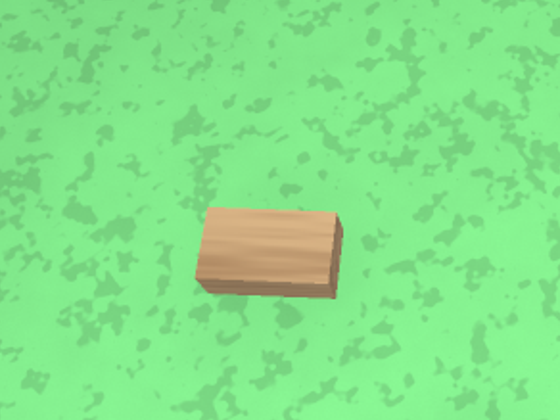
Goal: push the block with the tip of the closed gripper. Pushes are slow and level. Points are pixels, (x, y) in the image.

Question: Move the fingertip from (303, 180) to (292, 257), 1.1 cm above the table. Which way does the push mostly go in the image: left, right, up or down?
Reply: down

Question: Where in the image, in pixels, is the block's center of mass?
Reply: (272, 253)

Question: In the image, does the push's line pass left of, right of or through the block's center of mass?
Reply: Right of it

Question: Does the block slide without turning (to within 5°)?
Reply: No
